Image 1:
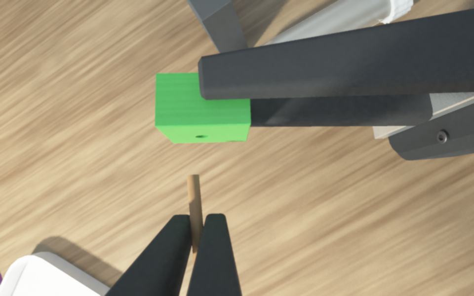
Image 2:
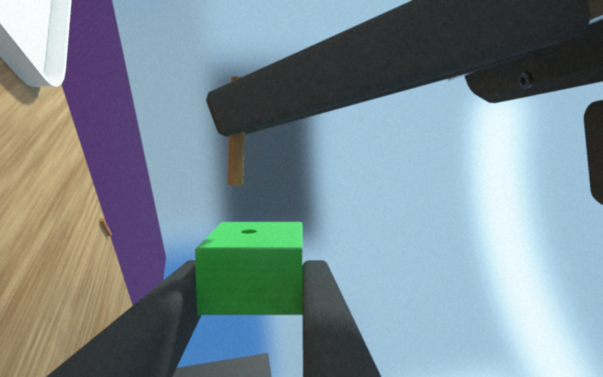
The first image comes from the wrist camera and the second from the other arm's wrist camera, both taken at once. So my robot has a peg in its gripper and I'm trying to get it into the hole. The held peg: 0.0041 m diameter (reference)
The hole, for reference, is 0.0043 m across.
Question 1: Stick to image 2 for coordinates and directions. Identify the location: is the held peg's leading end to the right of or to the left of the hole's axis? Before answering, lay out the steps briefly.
Tip at (235, 183), hole at (248, 231)
Gap along the axis ≈ 12.4 mm
Pushed straight in, it lands at (236, 228)
Its miss has a component of 12.5 px to the left
Scale that way ≈ 3.72 px/mm
Offset = 12.5 / 3.72 = 3.4 mm
Answer: Left
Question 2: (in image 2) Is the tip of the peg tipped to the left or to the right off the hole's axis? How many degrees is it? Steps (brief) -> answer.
Tip at (235, 183)
20 mm back along its center line: (237, 109)
If it were straight, that would be at (233, 109)
The difference has a component of 4.4 px to the right
At about 3.85 px/mm, that's 4.4 / 3.85 = 1.1 mm
Its tail end leans asin(1.1 / 20) = 3° that way, so its tip points to the left
Answer: 3° left
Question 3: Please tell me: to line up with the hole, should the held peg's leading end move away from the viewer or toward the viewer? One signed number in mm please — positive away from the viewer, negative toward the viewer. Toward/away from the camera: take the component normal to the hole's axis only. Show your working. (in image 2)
Image 2: tip at (235, 183), hole at (248, 231)
Image 1: tip at (192, 175), hole at (202, 136)
Let g be the gap along the axis, d the offset away from image 2's camera, and s the offset to the right in image 2
s ≈ -3.4 mm
In image 2 it looks 13.0 mm out along the axis: 0.97 g + 0.24 d = 13.0
In image 1 it looks -3.3 mm across the axis (right is positive): -0.96 d - 0.27 s = -3.3
Solving: g = 12.3 mm, d = 4.4 mm
Answer: -4.4
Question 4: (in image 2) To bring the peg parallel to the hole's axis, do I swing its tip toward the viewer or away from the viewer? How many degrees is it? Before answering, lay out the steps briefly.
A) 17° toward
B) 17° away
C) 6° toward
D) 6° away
If it were straight, the peg would be seen about 84° from end-on
It's seen about 78° from end-on
Its tail end leans 84 - 78 = 6° toward the viewer, so its tip points away from the viewer
Answer: C
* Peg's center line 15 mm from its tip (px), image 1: (196, 221)
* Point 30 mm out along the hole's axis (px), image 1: (203, 230)
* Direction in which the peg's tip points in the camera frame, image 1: [-0.12, -0.96, 0.24]
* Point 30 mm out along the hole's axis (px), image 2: (246, 117)
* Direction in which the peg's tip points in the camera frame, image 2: [-0.07, 0.98, 0.21]
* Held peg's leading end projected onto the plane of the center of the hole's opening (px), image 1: (192, 139)
